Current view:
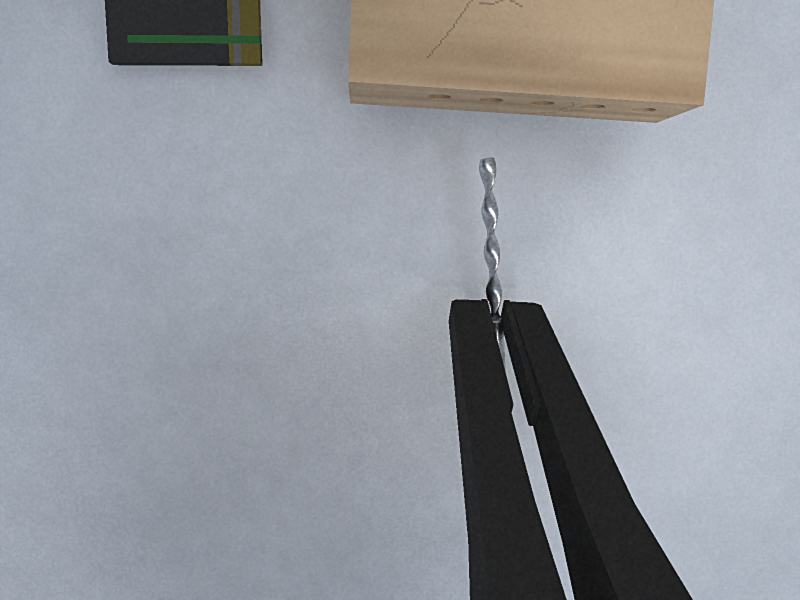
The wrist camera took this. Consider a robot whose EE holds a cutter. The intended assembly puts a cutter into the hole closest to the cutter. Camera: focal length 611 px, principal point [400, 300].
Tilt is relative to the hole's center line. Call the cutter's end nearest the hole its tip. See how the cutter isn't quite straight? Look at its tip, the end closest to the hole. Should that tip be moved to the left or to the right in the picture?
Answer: Right
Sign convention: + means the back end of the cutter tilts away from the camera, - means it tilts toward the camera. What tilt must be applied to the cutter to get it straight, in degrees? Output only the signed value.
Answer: -14
